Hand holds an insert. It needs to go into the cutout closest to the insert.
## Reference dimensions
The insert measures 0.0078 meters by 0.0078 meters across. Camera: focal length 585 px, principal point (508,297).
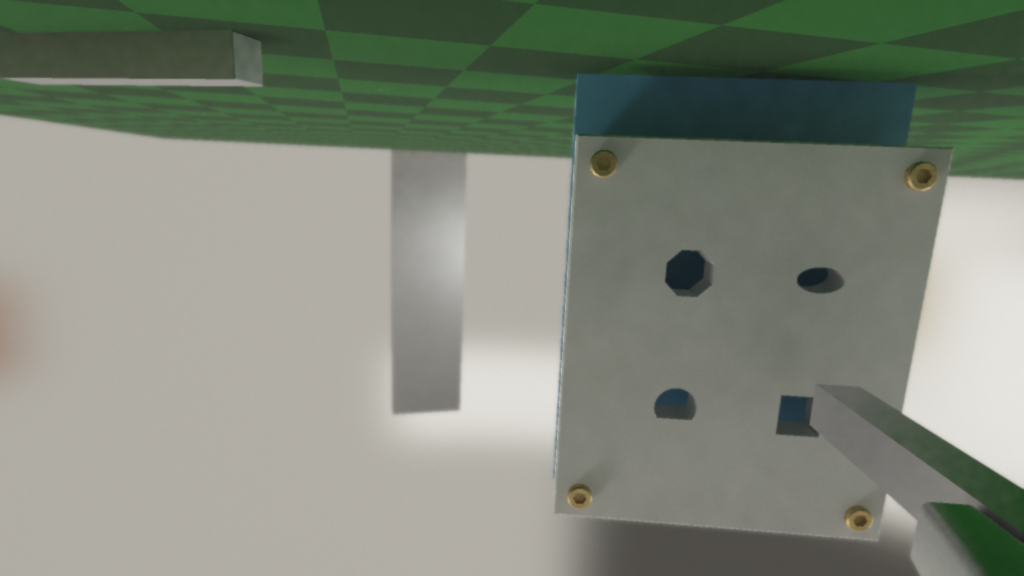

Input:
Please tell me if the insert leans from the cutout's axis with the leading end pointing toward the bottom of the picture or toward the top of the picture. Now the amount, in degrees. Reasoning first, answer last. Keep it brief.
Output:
Leading end at (834,405)
30 mm back along its center line: (941,485)
If it were straight, that would be at (938,492)
The difference has a component of 6.9 px toward the top of the picture
At about 6.98 px/mm, that's 6.9 / 6.98 = 1.0 mm
Its back end leans asin(1.0 / 30) = 2° that way, so its leading end points toward the bottom of the picture
Answer: down, 2°

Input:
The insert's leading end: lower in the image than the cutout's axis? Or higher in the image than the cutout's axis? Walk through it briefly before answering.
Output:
Leading end at (834,405), cutout at (800,416)
Gap along the axis ≈ 12.8 mm
Pushed straight in, it lands at (805,381)
Its miss has a component of 35.2 px toward the top of the picture
Scale that way ≈ 4.62 px/mm
Offset = 35.2 / 4.62 = 7.6 mm
Answer: higher

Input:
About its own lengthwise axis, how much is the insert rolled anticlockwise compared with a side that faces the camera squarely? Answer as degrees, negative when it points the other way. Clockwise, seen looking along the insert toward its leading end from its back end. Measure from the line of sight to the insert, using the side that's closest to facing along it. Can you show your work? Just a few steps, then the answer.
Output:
Across its leading end, its midline runs from (831,425) to (837,384)
Square to the camera, that would run from (819,421) to (848,389)
So it's rolled about 34° anticlockwise
Answer: +34

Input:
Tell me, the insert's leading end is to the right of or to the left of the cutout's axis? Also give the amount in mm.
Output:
right, 0.2 mm

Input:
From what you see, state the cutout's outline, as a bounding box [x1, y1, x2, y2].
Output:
[775, 395, 825, 437]
